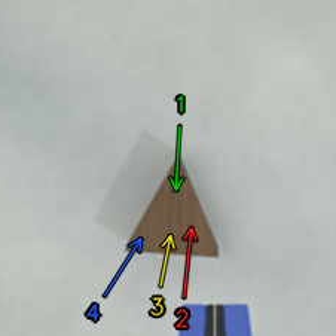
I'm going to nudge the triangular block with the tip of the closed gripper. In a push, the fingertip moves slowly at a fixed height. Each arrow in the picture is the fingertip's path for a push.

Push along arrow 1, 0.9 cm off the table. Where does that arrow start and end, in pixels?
From (179, 125) to (175, 189)

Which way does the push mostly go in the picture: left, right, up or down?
down

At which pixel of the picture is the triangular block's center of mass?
(174, 219)

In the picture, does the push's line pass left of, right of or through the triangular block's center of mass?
Through it

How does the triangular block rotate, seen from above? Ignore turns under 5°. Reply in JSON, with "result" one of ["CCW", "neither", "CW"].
{"result": "neither"}
